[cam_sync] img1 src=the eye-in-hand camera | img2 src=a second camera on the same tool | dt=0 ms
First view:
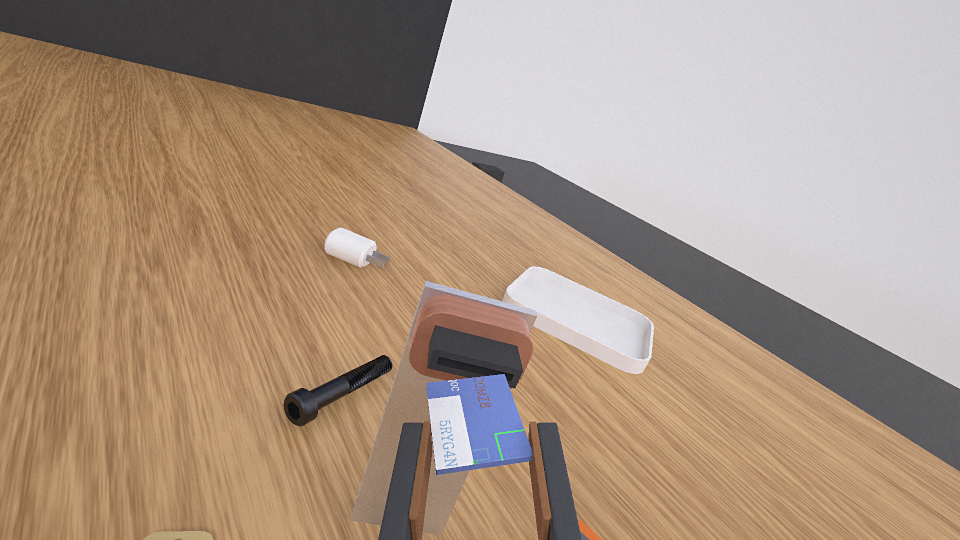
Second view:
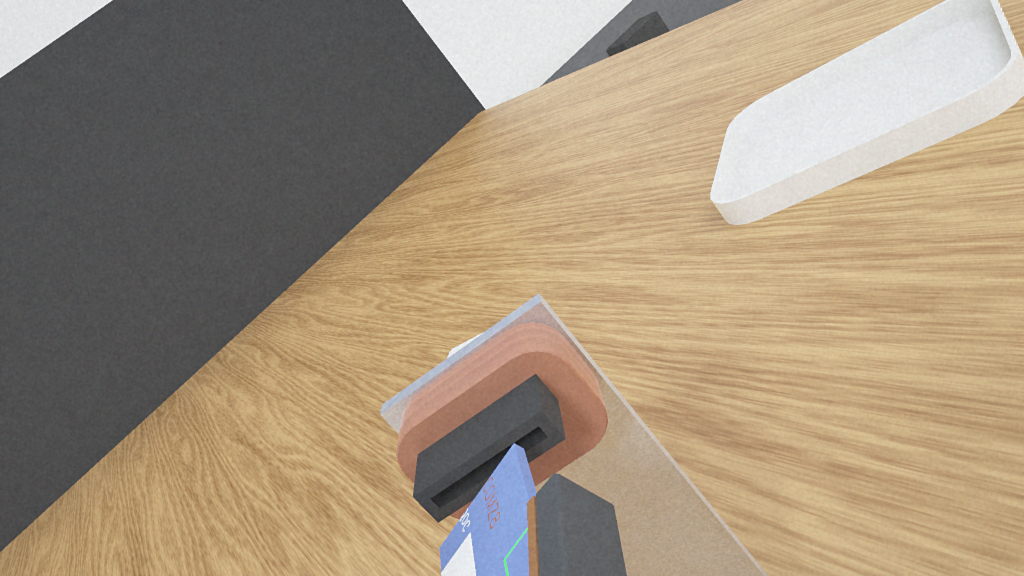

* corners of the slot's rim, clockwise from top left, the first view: [438, 356], [514, 374], [510, 381], [436, 364]
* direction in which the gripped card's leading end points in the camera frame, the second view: [-0.12, -0.28, 0.95]
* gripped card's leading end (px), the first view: [465, 380]
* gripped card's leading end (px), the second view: [481, 498]
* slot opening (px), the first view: [475, 369]
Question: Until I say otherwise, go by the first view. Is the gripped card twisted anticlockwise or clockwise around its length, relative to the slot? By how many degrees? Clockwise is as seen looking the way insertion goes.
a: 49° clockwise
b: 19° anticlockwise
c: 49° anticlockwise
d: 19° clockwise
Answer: b
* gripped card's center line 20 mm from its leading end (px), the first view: [477, 429]
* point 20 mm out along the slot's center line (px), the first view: [479, 414]
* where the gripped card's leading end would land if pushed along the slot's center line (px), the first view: [465, 371]
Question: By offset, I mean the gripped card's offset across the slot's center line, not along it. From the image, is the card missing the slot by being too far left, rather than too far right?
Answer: Yes
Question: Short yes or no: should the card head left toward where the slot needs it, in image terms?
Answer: No
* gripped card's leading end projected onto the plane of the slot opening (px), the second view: [480, 481]
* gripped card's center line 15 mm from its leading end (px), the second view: [489, 548]
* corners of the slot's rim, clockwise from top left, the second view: [430, 498], [538, 426], [548, 437], [440, 508]
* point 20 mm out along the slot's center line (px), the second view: [490, 542]
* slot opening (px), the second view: [488, 468]
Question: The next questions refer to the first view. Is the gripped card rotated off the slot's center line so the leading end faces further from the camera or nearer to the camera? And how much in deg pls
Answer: nearer, 1°
